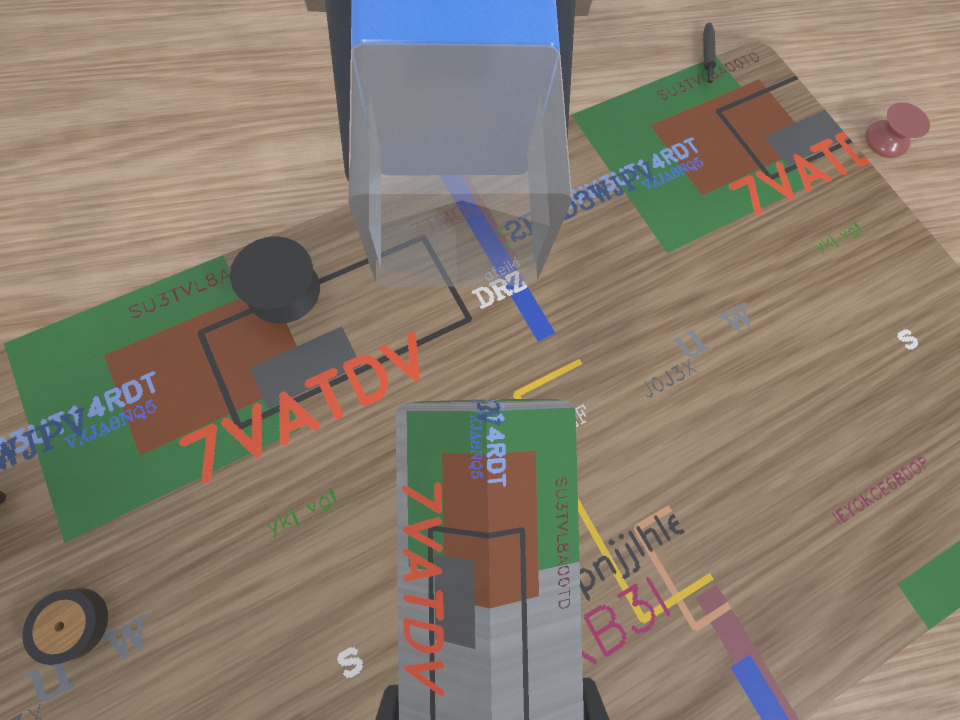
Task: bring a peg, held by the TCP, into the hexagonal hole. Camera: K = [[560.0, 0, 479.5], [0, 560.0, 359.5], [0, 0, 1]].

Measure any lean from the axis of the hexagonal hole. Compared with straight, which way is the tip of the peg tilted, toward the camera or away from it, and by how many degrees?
Toward the camera, 10°
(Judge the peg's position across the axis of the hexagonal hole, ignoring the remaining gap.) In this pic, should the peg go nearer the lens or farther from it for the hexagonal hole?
Farther
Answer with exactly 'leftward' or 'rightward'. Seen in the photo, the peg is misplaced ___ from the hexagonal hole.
rightward
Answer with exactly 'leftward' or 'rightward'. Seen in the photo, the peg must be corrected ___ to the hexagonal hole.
leftward
